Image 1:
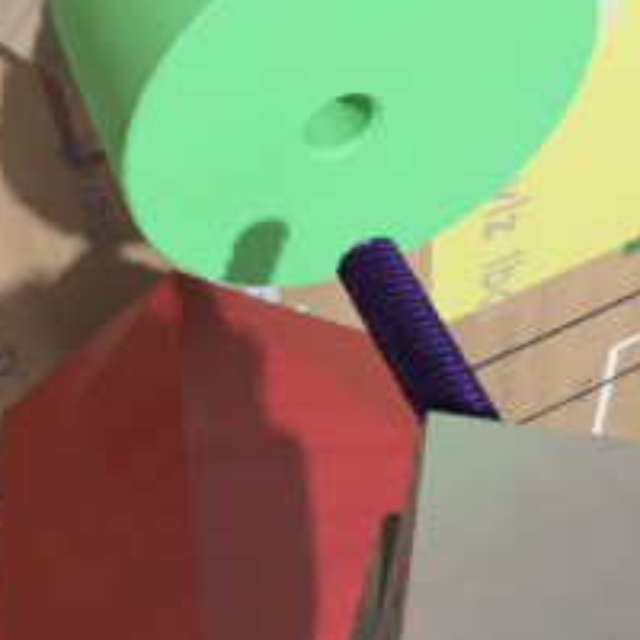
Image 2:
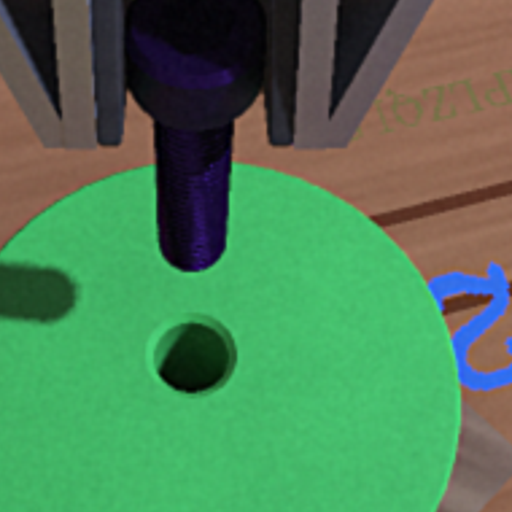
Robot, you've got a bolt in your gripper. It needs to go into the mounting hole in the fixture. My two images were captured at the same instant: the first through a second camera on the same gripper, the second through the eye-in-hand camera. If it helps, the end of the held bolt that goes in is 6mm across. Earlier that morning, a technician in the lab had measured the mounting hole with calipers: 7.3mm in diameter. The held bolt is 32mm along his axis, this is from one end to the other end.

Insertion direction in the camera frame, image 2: [0.00, 0.50, 0.86]
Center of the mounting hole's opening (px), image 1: (342, 127)
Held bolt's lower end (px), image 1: (366, 258)
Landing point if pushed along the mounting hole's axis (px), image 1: (296, 135)
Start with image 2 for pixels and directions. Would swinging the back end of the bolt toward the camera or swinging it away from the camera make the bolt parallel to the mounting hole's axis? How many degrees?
0°
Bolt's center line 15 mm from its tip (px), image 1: (445, 395)
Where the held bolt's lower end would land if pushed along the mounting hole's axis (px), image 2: (192, 308)
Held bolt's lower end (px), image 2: (191, 242)
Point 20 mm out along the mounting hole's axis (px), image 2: (190, 271)
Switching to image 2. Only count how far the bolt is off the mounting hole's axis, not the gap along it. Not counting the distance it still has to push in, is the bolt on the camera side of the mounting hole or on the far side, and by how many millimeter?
On the far side, 5 mm.
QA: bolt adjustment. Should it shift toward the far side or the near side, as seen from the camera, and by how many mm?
Near side, 5 mm
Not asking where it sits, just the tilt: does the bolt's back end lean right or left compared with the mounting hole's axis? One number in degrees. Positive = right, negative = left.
0
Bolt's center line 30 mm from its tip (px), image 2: (195, 44)
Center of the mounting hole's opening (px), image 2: (191, 354)
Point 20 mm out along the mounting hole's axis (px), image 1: (438, 287)
